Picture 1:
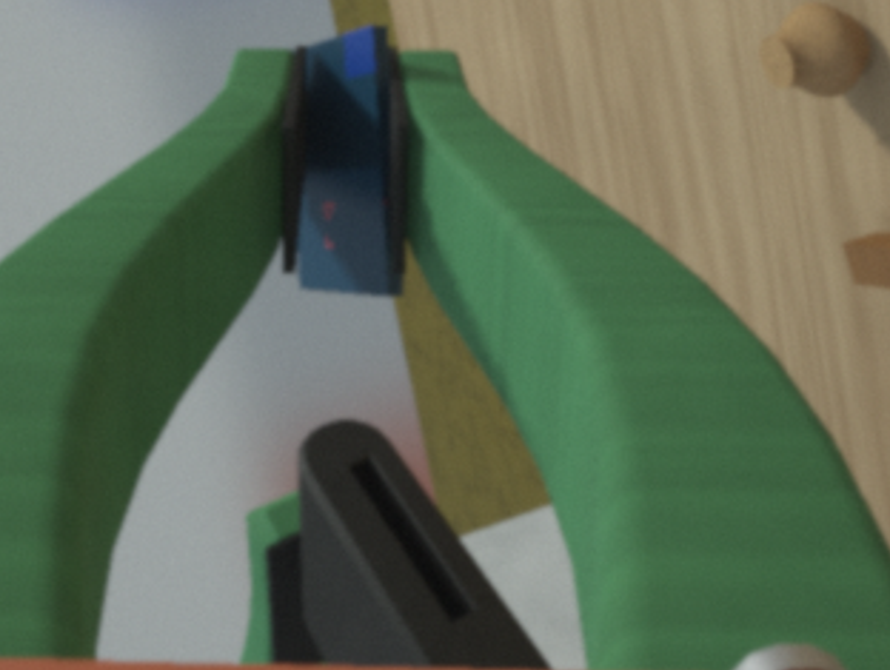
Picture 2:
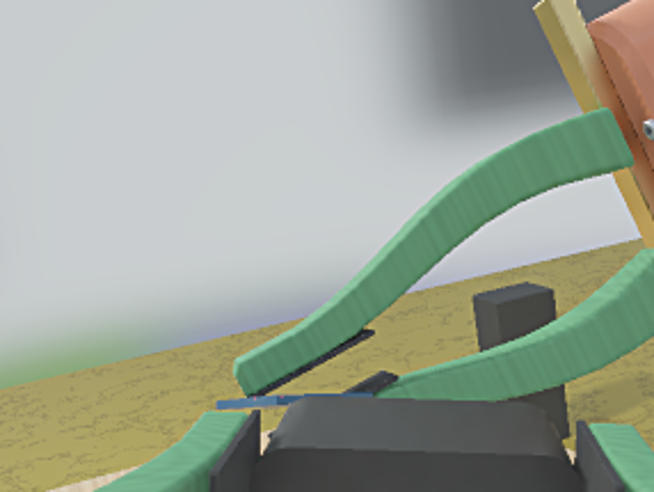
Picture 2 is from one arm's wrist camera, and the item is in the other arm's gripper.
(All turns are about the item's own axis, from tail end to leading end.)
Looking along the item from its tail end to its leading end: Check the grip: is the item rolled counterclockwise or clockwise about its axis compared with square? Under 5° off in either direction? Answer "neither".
Counterclockwise
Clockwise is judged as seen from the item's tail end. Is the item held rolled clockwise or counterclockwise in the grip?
Counterclockwise
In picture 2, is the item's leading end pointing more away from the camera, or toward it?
Toward
